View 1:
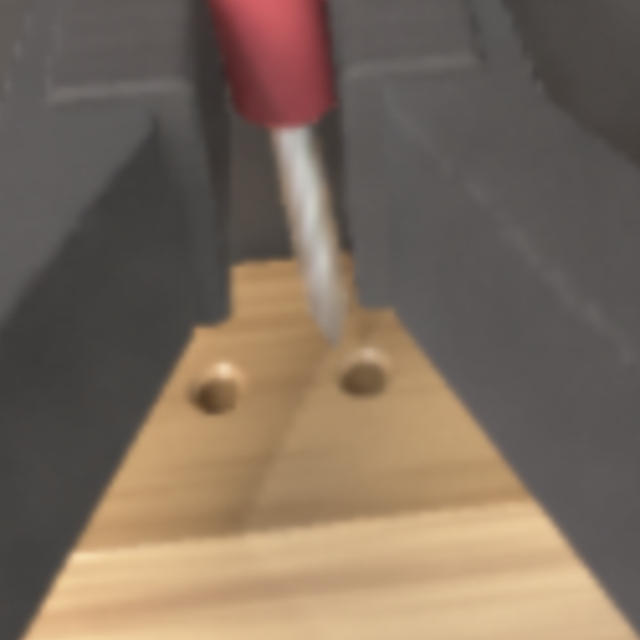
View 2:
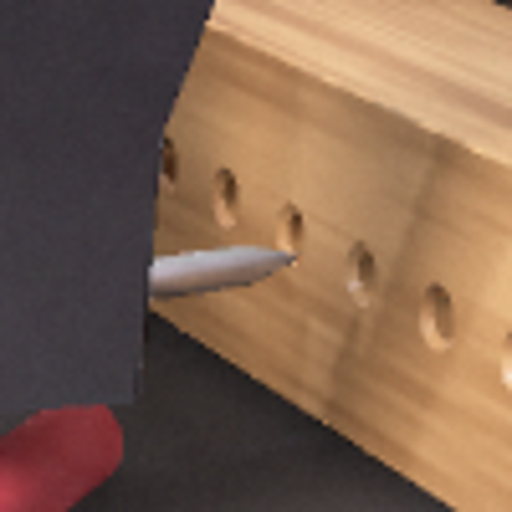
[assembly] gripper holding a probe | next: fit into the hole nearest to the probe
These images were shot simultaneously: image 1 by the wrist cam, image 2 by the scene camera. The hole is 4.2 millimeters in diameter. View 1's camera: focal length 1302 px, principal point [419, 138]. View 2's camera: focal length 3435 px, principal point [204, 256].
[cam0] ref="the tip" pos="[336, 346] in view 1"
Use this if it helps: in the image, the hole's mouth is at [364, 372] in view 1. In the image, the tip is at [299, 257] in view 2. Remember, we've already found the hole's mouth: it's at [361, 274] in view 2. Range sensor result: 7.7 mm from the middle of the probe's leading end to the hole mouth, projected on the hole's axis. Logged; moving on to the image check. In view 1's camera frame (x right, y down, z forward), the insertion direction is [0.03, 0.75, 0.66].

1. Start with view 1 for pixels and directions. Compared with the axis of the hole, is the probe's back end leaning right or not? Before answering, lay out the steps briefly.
Tip at [336, 346]
30 mm back along its center line: [283, 76]
If it were straight, that would be at [306, 86]
The difference has a component of 22.4 px left
At about 13.42 px/mm, that's 22.4 / 13.42 = 1.7 mm
Its back end leans asin(1.7 / 30) = 3° that way, so its tip points right
So: No
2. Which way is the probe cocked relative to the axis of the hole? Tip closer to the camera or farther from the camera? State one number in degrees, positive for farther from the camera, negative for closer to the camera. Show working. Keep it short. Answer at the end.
If it were straight, the probe would be seen about 40° from end-on
It's seen about 43° from end-on
Its back end leans 43 - 40 = 3° farther from the camera, so its tip points closer to the camera
So: -3
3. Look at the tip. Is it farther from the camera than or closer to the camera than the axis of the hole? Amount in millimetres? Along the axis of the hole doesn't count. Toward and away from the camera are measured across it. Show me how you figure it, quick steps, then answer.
View 1: tip at [336, 346], hole at [364, 372]
View 2: tip at [299, 257], hole at [361, 274]
Let g be the gap along the axis, d the offset away from view 1's camera, and s the offset to the right in view 1
s ≈ -2.3 mm
In view 1 it looks 2.6 mm out along the axis: 0.62 g + 0.78 d + 0.01 s = 2.6
In view 2 it looks 5.3 mm out along the axis: 0.88 g + 0.14 d + 0.45 s = 5.3
Solving: g = 7.6 mm, d = -2.7 mm
So: Closer, 2.7 mm
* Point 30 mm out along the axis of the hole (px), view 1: [342, 136]
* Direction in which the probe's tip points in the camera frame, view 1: [0.09, 0.78, 0.62]
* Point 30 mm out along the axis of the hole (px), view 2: [56, 298]
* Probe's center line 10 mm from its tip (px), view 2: [200, 272]
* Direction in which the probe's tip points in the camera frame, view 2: [0.87, -0.13, 0.47]
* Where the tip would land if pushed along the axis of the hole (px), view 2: [375, 251]
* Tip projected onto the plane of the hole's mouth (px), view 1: [342, 398]
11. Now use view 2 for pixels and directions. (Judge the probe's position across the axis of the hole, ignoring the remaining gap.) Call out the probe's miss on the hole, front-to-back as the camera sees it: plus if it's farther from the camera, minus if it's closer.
-3.1 mm
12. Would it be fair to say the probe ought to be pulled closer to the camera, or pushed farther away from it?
pushed
